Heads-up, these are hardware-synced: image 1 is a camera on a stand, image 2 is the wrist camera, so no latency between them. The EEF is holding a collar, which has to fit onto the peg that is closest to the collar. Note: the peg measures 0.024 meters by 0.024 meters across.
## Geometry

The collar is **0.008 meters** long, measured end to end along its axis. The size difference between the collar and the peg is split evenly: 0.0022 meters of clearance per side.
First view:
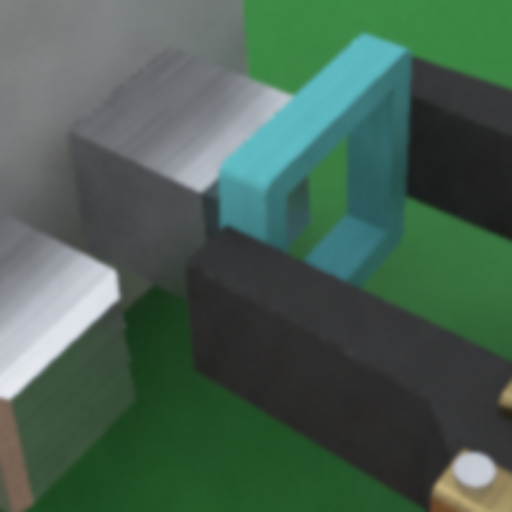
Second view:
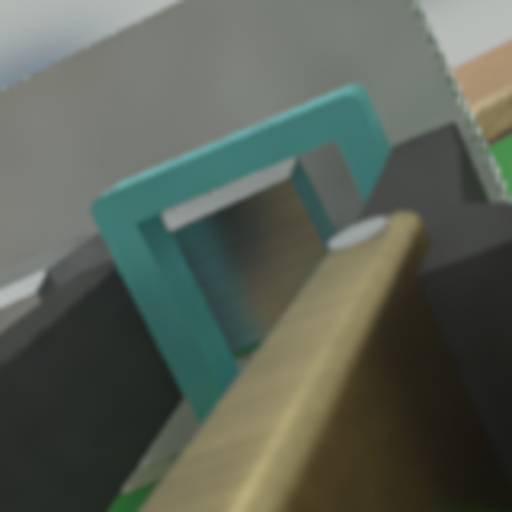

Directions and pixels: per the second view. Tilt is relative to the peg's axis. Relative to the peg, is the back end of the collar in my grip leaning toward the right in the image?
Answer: Yes

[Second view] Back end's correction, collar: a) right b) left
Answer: b

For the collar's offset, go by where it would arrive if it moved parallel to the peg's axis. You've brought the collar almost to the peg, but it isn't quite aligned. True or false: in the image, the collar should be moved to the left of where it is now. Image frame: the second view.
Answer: True

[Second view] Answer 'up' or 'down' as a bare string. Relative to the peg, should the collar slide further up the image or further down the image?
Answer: down

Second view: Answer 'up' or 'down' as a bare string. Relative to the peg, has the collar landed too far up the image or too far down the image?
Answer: up

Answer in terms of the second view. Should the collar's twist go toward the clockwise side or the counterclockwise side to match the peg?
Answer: counterclockwise
